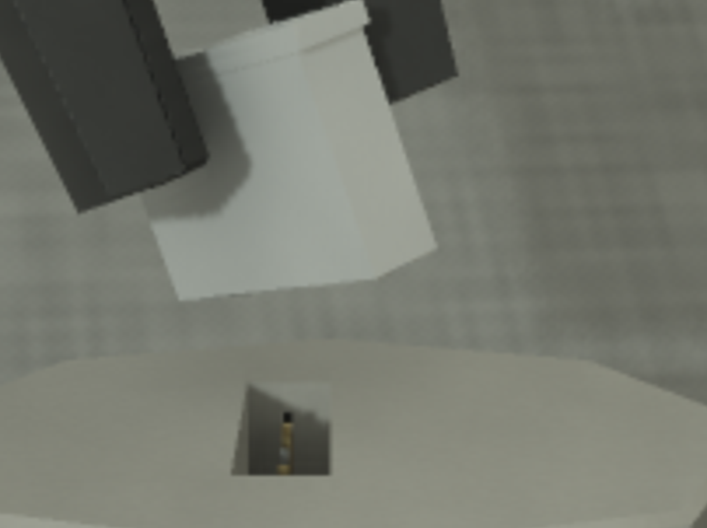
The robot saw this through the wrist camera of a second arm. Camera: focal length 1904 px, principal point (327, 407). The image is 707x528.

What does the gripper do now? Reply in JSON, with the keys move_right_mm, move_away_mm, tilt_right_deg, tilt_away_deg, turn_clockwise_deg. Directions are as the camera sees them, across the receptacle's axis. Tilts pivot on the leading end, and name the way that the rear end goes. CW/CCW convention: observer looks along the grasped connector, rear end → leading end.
{"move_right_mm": -1.4, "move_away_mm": -16.3, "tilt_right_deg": 19, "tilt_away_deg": 0, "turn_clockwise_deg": 39}
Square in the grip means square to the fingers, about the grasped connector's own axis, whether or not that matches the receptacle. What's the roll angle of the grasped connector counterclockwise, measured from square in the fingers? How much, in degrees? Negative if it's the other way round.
21
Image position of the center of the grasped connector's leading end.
(301, 278)
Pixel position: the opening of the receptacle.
(285, 425)
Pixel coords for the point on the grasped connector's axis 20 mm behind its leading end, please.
(219, 50)
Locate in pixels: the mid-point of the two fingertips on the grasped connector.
(262, 146)
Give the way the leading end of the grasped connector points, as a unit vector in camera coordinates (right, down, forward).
[0.33, 0.92, 0.23]
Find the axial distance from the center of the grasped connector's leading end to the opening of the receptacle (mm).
9 mm
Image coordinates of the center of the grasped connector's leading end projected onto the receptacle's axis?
(284, 315)
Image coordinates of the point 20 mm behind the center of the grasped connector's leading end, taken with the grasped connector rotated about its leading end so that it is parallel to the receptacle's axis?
(300, 36)
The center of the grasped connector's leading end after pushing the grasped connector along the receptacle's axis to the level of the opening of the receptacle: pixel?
(301, 378)
